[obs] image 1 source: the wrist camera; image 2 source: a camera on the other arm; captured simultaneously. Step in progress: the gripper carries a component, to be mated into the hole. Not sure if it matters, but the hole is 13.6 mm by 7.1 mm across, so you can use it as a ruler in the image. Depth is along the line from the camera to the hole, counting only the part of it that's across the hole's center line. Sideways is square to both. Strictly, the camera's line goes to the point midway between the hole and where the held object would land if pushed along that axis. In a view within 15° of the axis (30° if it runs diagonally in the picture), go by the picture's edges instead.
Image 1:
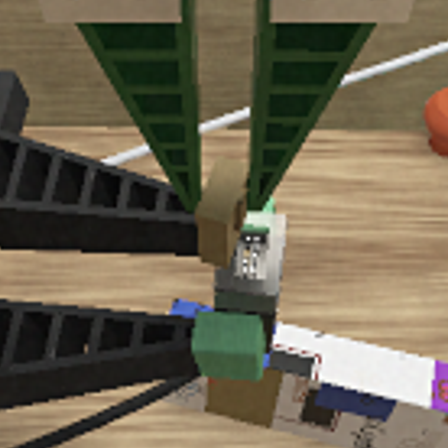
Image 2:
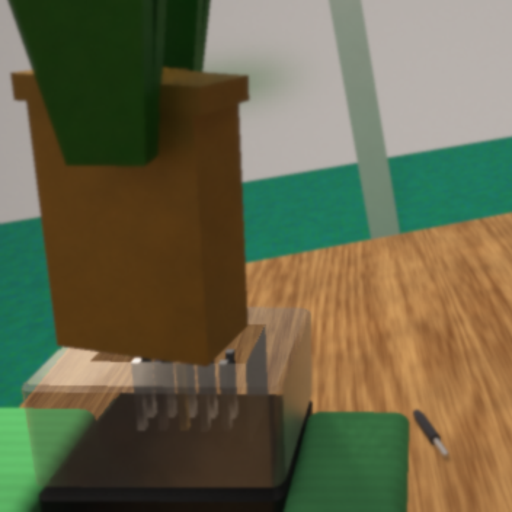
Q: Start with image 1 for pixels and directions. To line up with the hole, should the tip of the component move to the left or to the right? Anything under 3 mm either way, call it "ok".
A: right

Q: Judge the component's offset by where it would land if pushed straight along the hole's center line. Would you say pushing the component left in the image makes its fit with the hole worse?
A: Yes

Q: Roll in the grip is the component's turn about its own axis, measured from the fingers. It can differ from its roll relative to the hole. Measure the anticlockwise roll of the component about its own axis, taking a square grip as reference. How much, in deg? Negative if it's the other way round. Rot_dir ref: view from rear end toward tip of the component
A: -18

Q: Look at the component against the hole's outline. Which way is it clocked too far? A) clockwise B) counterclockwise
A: A

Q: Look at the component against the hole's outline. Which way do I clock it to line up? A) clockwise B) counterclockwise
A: B

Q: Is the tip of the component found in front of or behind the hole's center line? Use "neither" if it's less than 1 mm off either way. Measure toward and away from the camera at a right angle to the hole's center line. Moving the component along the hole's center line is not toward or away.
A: neither
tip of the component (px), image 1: (222, 241)
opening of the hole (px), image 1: (251, 251)
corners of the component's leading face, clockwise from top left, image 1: (218, 213), (245, 221), (227, 270), (199, 261)
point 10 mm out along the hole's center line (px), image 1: (252, 229)
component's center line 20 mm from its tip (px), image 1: (222, 194)
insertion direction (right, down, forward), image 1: [0.01, 0.41, 0.91]
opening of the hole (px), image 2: (183, 341)
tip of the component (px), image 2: (156, 338)
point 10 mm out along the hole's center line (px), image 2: (175, 243)
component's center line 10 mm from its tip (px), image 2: (147, 226)
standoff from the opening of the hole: 4.2 mm
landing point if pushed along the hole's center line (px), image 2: (160, 381)
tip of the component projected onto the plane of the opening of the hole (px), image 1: (222, 250)
